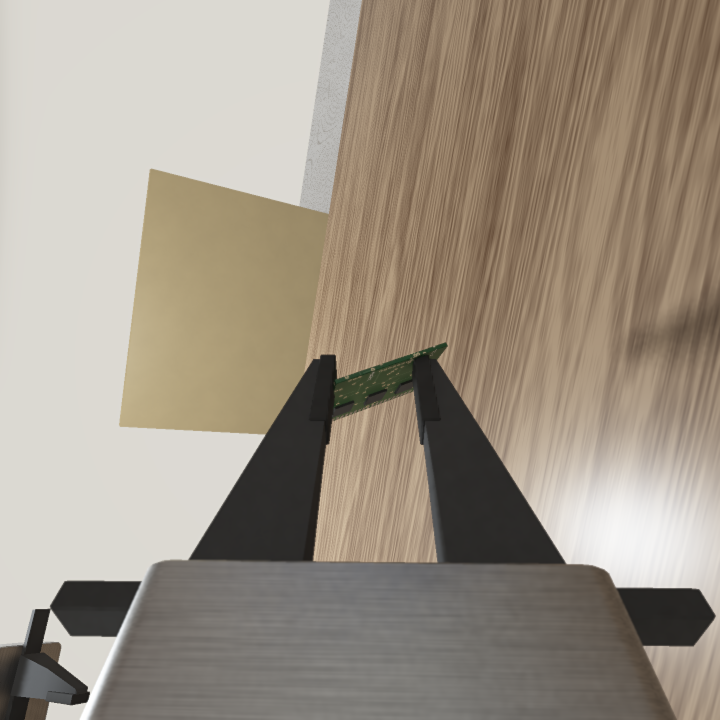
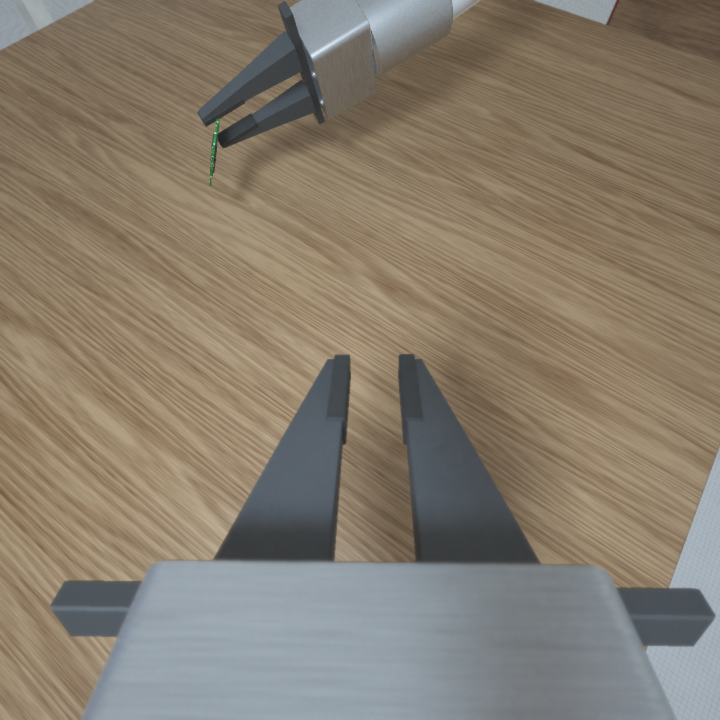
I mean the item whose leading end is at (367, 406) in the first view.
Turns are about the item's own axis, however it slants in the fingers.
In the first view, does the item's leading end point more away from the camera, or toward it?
Away
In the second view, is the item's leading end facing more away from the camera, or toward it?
Toward
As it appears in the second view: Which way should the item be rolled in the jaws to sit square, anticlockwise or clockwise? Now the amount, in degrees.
25 degrees anticlockwise
